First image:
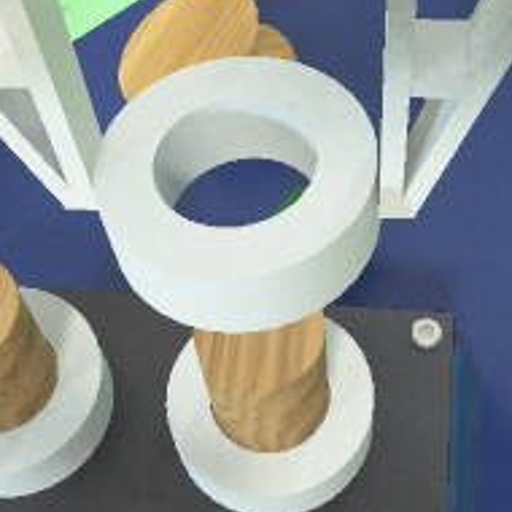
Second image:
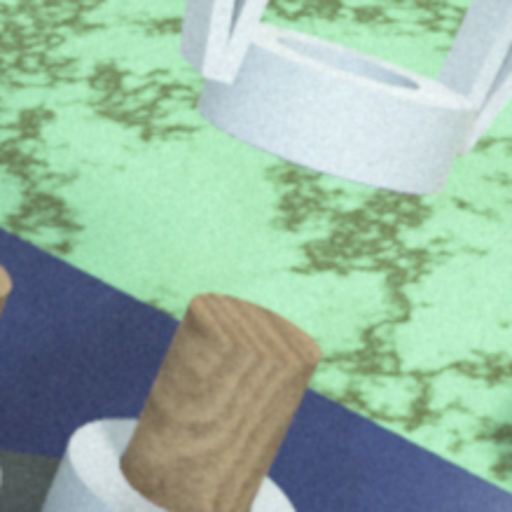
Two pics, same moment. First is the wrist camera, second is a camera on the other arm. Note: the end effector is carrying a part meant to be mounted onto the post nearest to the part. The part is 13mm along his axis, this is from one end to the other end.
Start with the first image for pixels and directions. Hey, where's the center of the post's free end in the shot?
(259, 329)

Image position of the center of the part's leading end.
(247, 218)

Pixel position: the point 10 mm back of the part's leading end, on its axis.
(237, 174)

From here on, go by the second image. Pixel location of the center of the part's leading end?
(321, 147)

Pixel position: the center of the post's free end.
(256, 328)

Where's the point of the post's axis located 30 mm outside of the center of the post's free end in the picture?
(336, 148)

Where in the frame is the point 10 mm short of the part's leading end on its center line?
(342, 82)

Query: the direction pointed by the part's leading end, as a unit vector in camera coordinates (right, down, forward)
[-0.32, 0.91, 0.27]

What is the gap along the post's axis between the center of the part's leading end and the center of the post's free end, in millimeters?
28.5 mm

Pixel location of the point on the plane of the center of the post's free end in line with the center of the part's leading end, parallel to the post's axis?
(246, 316)

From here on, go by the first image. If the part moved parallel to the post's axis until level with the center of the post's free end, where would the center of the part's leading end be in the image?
(261, 308)

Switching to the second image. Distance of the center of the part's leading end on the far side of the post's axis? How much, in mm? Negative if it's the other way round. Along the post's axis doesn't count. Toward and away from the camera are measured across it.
+3.1

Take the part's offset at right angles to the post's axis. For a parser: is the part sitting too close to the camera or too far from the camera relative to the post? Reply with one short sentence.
It is too far from the camera.

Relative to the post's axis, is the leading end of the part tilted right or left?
Right

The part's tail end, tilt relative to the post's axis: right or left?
Left

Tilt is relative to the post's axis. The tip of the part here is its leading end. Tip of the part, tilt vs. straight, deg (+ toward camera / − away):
3°
